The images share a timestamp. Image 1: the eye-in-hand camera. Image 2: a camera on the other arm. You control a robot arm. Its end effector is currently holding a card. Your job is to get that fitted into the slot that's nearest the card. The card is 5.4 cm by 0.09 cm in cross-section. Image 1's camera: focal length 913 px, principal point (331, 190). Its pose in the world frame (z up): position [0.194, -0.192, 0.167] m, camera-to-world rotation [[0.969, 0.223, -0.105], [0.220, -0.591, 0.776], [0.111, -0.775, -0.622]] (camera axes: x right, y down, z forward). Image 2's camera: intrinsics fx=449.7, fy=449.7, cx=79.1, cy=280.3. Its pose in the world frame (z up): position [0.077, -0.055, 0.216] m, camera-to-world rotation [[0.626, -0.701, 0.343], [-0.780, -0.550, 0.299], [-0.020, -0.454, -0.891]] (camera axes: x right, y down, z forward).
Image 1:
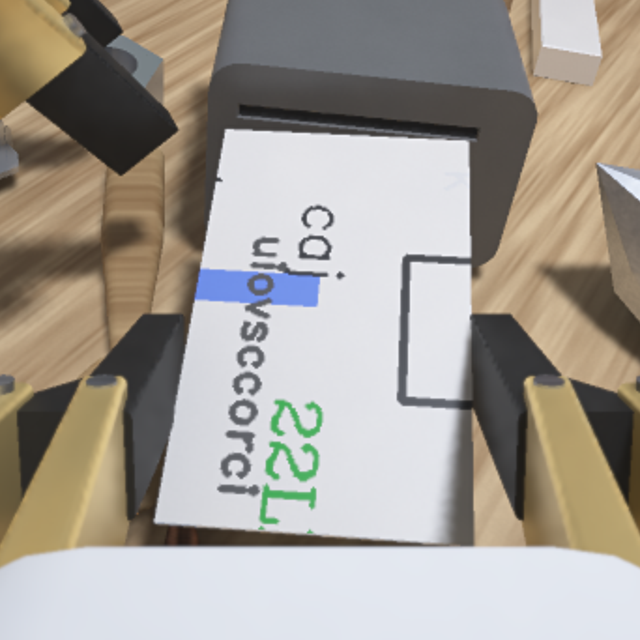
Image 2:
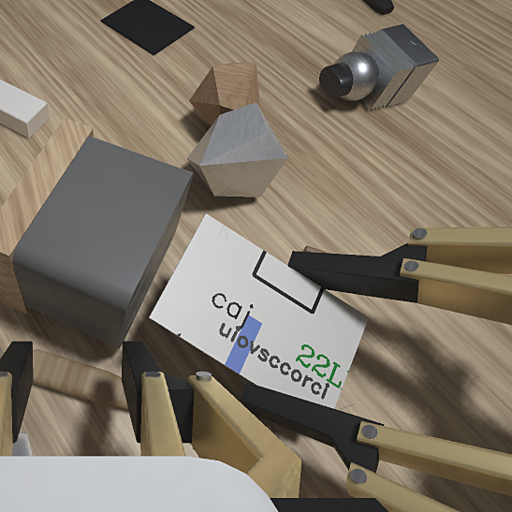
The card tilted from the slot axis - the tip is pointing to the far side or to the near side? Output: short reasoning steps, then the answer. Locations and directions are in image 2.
If it were straight, the card would be seen about 88° from end-on
It's seen about 101° from end-on
Its back end leans 101 - 88 = 13° to the far side, so its tip points to the near side
So: near side

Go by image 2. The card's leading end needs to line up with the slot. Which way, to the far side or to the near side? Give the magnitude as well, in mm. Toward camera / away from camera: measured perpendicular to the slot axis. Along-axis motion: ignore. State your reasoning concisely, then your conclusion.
Image 2: tip at (178, 263), slot at (157, 252)
Image 1: tip at (346, 135), slot at (358, 122)
Let g be the gap along the axis, d the offset away from image 2's camera, and s the offset downward in image 2
s ≈ 1.2 mm
In image 2 it looks 9.9 mm out along the axis: 1.0 g + 0.09 d = 9.9
In image 1 it looks 2.8 mm out along the axis: 0.56 g + 0.76 d + 0.32 s = 2.8
Solving: g = 10.3 mm, d = -4.4 mm
So: 4.4 mm to the far side

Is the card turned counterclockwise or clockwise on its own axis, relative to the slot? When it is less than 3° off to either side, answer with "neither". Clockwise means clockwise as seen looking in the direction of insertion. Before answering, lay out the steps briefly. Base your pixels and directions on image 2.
Across its tip, its midline runs from (150, 314) to (204, 216)
Matched to the slot, that would run from (153, 313) to (200, 218)
So it's rolled about 7° counterclockwise
So: counterclockwise

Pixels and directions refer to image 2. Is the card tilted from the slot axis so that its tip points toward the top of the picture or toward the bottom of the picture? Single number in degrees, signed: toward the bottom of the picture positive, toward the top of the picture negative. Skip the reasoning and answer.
-10

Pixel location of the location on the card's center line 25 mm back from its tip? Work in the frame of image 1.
(338, 230)

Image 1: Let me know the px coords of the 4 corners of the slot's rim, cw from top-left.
(239, 105), (478, 129), (475, 139), (238, 116)

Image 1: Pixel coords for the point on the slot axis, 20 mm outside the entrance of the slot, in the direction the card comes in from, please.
(360, 175)

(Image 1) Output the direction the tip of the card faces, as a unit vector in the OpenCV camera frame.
[0.08, -0.82, 0.57]

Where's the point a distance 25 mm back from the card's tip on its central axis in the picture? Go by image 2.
(228, 295)

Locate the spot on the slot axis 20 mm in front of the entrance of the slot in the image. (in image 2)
(201, 269)

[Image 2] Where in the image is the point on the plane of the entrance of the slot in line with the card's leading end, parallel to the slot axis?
(155, 254)

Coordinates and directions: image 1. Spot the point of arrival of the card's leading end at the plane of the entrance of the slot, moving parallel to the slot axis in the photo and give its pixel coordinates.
(346, 109)

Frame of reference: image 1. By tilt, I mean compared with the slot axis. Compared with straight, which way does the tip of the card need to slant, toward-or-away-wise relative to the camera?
Away from the camera

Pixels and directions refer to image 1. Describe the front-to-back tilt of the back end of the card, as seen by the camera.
Leaning away from the camera
